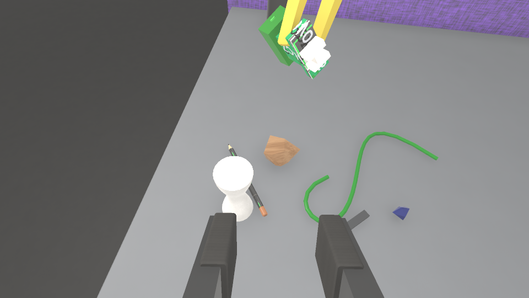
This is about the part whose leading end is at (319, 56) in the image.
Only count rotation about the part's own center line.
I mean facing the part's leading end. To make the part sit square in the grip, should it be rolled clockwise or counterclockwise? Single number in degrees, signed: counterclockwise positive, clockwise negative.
18
